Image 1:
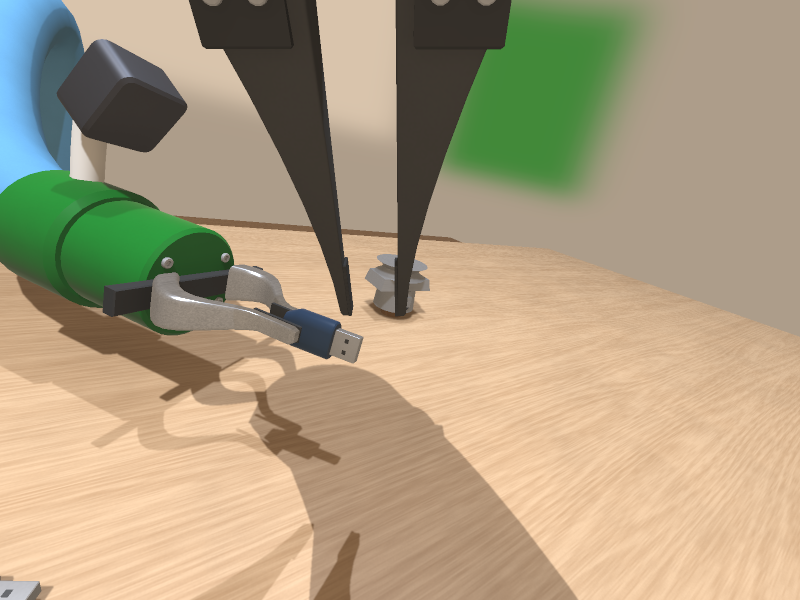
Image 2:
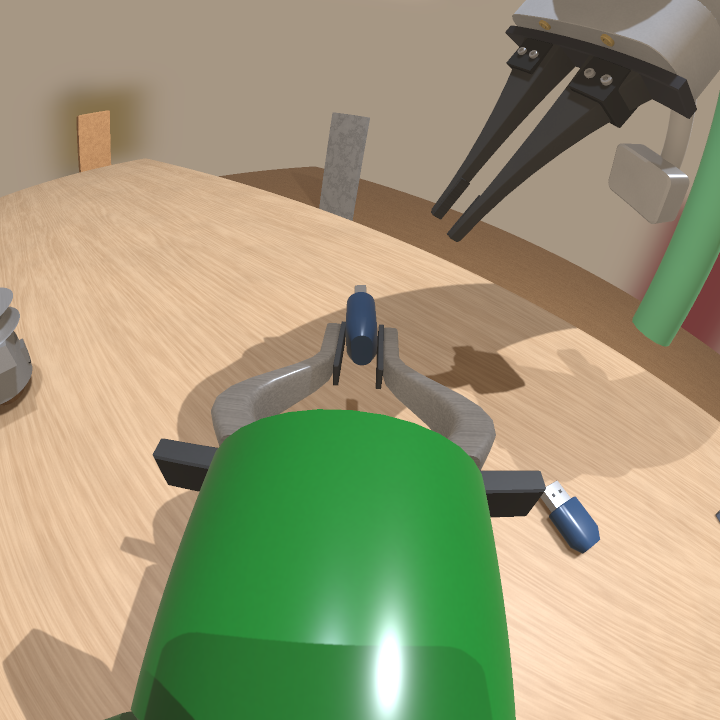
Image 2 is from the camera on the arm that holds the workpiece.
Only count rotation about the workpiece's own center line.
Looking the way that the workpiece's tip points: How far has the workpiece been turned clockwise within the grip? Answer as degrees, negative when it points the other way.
-5.1
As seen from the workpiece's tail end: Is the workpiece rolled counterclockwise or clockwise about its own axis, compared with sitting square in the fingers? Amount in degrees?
Counterclockwise, 5.1°
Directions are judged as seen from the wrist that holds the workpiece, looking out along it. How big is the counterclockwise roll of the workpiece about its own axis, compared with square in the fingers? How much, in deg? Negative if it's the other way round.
5.1
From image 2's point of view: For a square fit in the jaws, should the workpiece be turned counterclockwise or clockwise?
Clockwise
